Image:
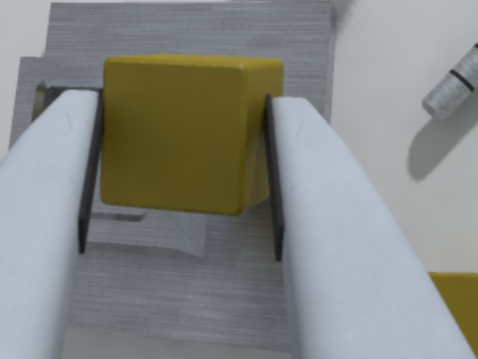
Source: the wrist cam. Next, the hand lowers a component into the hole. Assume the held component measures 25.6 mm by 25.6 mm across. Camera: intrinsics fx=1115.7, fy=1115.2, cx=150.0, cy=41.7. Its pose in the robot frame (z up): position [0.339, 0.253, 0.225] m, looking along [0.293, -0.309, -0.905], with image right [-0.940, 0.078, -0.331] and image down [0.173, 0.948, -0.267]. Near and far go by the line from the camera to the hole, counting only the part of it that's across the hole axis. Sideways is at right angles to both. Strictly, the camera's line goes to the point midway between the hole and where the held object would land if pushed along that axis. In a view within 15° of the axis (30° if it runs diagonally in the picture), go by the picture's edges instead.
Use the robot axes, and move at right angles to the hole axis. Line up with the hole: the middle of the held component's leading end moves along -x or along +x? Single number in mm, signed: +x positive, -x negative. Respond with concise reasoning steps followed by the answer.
Move down in the image ≈ 17.0 mm, along [0.60, 0.80, 0.00]
Move farther from the camera ≈ 23.9 mm, along [0.80, -0.60, 0.00]
x: 17.0 × 0.6 + 23.9 × 0.8 = 29.3 mm
=> +29.3
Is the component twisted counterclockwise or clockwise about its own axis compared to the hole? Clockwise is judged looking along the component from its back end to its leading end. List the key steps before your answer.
Across its leading end, its midline runs from (215, 183) to (219, 59)
Matched to the hole, that would run from (217, 183) to (218, 59)
So it's rolled about 2° clockwise
=> Clockwise
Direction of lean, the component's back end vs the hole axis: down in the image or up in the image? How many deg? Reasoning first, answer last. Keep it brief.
Leading end at (217, 121)
20 mm back along its center line: (187, 130)
If it were straight, that would be at (186, 98)
The difference has a component of 27.1 px down in the image
At about 5.66 px/mm, that's 27.1 / 5.66 = 4.8 mm
Its back end leans asin(4.8 / 20) = 14° that way, so its leading end points up in the image
=> Down, 14 deg
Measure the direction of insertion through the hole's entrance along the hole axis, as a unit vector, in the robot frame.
[0.00, 0.00, -1.00]
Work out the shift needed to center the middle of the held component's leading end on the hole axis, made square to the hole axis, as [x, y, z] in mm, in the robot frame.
[29.4, -0.7, 0.0]
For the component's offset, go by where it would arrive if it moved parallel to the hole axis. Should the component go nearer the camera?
No
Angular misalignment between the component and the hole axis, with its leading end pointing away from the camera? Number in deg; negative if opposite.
+9
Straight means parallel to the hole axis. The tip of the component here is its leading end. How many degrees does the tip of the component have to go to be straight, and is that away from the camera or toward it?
9°, toward the camera
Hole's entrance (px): (91, 147)
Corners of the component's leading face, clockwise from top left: (160, 57), (280, 62), (276, 188), (156, 178)
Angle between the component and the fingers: 30 deg
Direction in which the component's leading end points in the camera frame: [0.32, -0.01, 0.95]
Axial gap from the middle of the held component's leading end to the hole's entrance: 7.7 mm
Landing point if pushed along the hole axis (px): (228, 129)
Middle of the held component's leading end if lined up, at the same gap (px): (77, 140)
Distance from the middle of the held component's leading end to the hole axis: 29.4 mm
